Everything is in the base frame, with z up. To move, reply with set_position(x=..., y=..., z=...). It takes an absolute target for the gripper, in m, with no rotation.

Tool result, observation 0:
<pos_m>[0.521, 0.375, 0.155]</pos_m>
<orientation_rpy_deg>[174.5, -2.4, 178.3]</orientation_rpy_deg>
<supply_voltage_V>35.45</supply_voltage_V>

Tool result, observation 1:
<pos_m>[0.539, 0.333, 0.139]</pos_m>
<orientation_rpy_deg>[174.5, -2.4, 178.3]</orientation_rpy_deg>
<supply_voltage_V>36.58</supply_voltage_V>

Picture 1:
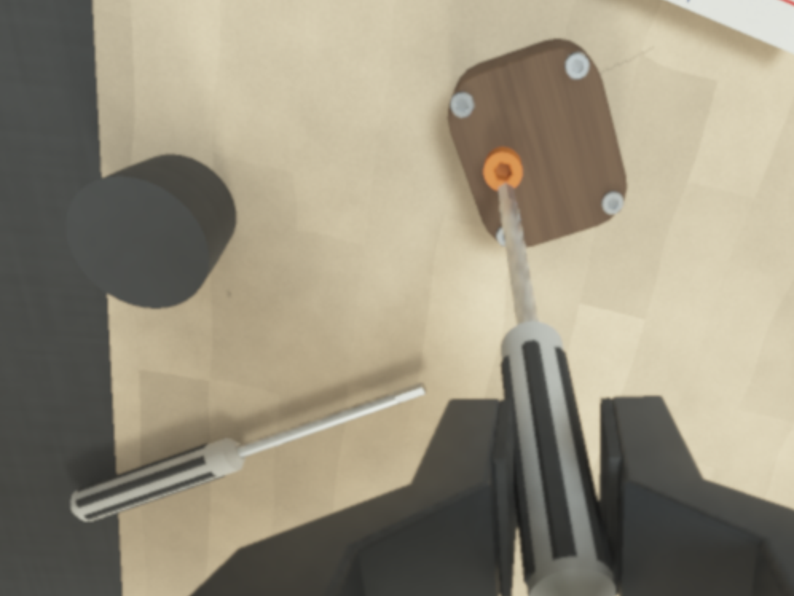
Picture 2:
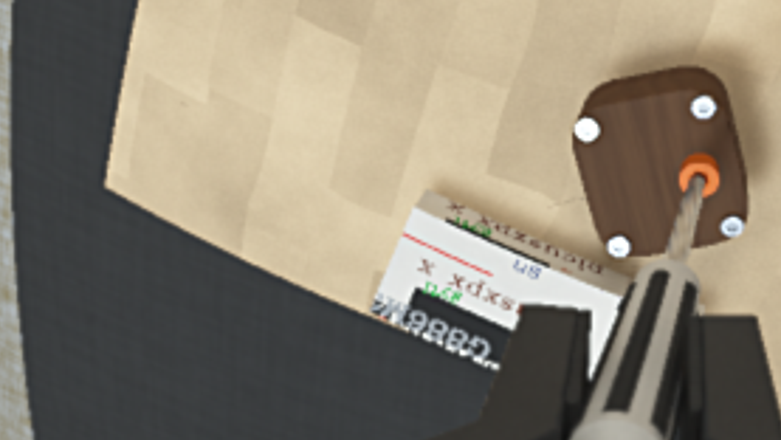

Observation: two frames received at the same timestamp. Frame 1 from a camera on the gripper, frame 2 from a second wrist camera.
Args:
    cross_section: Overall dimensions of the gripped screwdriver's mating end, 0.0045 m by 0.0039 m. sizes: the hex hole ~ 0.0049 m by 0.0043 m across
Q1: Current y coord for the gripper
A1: 0.333 m
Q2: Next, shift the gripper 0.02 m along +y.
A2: set_position(x=0.539, y=0.353, z=0.139)
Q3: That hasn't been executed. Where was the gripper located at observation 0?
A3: [0.521, 0.375, 0.155]
